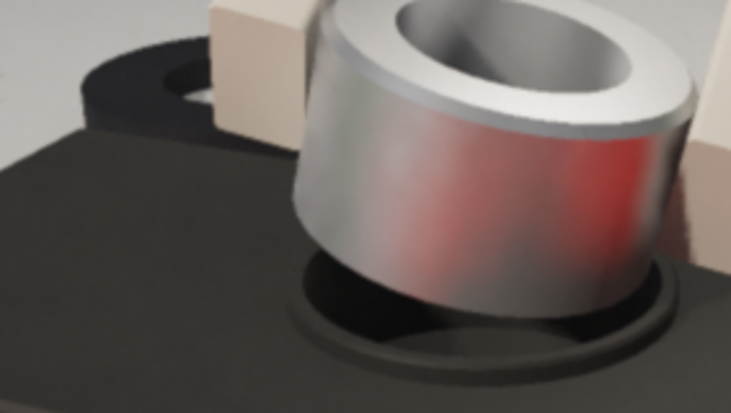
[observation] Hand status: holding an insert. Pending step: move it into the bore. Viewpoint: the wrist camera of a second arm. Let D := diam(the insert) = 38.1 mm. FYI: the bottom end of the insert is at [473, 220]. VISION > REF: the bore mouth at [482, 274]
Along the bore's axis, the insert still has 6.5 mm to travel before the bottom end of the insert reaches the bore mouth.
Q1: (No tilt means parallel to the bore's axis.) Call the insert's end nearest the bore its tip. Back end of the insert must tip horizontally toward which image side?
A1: Left

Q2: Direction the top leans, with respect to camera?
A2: Toward the camera.

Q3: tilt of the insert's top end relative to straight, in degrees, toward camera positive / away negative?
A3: +4°

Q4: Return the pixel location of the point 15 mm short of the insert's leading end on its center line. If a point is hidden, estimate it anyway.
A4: [503, 89]

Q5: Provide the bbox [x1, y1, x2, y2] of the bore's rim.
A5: [303, 206, 661, 357]

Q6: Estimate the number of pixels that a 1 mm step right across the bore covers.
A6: 9.3

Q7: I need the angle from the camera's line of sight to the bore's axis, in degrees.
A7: 65

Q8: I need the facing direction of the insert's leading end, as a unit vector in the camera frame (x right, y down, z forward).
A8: [-0.20, 0.82, 0.53]

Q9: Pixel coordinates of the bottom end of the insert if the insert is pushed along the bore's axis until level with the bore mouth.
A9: [473, 276]

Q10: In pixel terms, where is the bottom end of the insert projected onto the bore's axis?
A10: [482, 218]

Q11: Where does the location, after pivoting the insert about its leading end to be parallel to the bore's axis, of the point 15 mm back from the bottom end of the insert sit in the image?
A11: [473, 82]
